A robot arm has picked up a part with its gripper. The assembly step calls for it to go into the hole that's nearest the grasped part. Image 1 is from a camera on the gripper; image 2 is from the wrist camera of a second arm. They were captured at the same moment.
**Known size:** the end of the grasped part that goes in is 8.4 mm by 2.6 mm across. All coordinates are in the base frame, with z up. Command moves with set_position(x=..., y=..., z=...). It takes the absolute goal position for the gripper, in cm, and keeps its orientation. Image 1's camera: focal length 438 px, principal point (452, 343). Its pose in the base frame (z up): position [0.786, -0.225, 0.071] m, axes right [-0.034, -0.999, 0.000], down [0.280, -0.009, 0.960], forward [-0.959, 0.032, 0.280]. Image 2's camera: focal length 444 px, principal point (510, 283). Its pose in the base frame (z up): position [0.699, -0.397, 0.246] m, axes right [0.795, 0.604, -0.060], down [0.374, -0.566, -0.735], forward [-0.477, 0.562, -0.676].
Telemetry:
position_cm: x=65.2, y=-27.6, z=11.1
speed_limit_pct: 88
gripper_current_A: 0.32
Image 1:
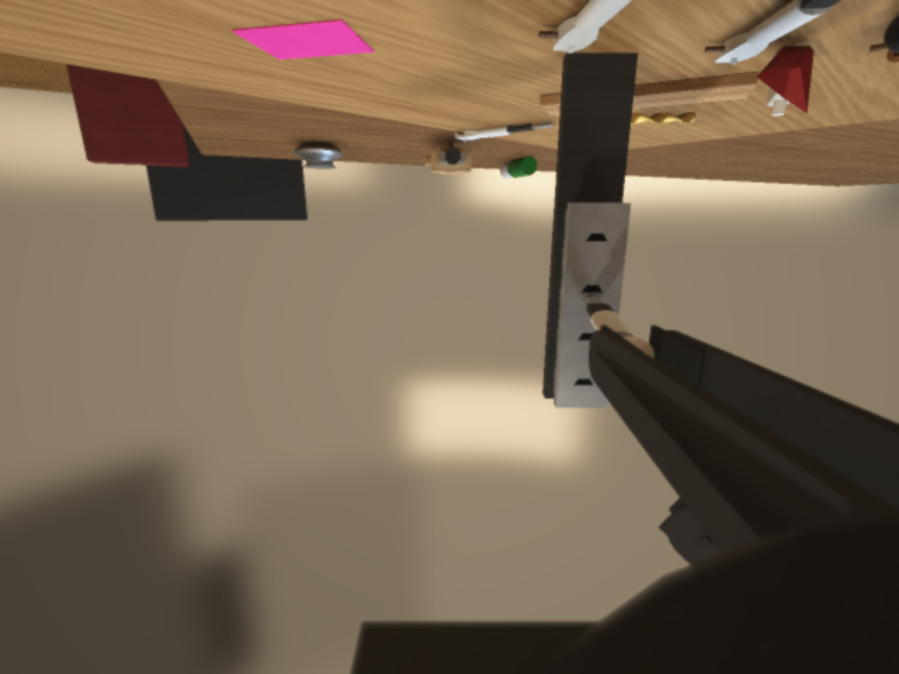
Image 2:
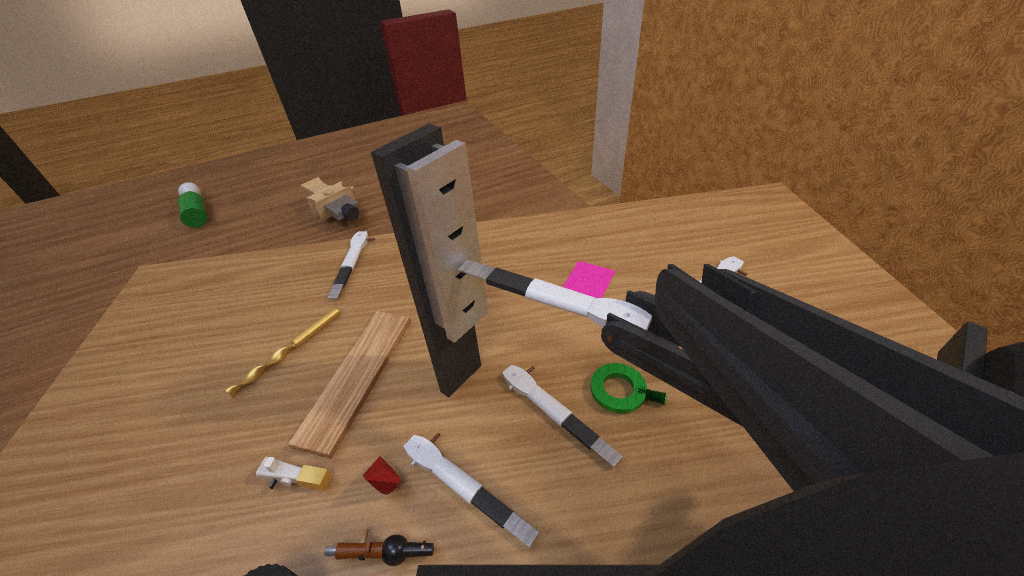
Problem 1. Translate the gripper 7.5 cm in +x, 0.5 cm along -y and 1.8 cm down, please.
set_position(x=72.7, y=-28.1, z=9.3)

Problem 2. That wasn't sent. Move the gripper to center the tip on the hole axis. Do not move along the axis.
set_position(x=65.2, y=-27.6, z=10.6)

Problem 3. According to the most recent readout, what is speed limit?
88%
